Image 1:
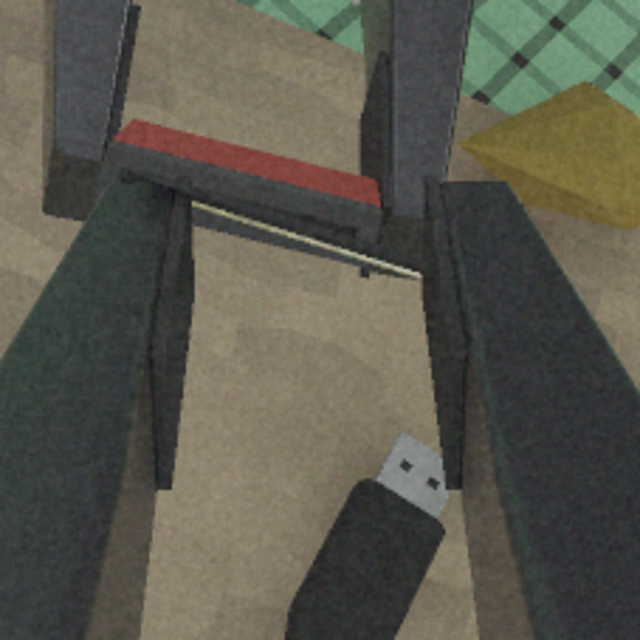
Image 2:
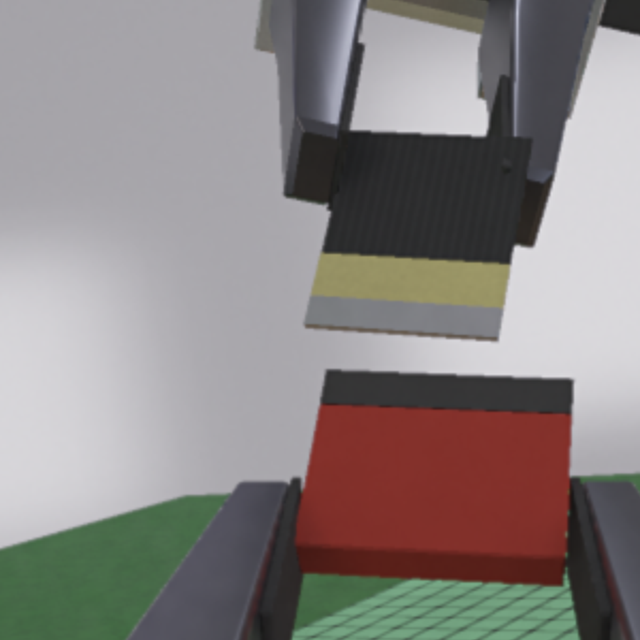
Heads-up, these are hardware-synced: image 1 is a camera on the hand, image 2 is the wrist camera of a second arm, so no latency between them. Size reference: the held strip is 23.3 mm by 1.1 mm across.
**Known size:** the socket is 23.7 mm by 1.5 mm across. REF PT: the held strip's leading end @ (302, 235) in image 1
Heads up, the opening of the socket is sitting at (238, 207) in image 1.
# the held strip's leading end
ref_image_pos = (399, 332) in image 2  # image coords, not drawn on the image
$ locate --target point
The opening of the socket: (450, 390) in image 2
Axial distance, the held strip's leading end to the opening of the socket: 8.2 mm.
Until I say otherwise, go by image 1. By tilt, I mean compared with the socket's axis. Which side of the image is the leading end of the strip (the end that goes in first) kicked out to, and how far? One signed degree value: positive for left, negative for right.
-2°
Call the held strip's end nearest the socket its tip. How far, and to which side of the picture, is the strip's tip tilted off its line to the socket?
2° to the right
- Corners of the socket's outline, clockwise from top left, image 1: (122, 171), (356, 229), (353, 244), (119, 185)
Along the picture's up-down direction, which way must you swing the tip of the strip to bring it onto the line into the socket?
Upward
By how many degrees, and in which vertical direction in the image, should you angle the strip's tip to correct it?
13° up
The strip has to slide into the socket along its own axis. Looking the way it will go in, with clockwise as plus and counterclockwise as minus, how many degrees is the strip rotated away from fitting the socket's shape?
+3°
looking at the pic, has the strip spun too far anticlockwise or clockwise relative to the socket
clockwise
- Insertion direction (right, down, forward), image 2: [-0.10, 0.82, -0.56]
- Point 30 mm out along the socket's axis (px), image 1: (219, 266)
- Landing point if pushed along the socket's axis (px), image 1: (304, 221)
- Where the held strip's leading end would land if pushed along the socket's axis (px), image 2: (391, 386)
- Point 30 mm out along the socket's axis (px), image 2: (471, 209)
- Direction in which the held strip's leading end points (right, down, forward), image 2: [-0.17, 0.91, -0.37]
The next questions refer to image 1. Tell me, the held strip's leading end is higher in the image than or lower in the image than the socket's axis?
Lower
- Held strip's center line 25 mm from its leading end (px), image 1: (288, 222)
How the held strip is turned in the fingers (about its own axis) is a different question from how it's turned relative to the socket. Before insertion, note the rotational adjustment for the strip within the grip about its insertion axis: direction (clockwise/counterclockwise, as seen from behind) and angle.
Counterclockwise, 18°
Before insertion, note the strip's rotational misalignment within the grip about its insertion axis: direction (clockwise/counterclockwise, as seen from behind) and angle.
Clockwise, 18°
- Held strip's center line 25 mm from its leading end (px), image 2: (435, 159)
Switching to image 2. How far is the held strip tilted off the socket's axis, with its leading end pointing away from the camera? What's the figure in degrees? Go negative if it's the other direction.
12
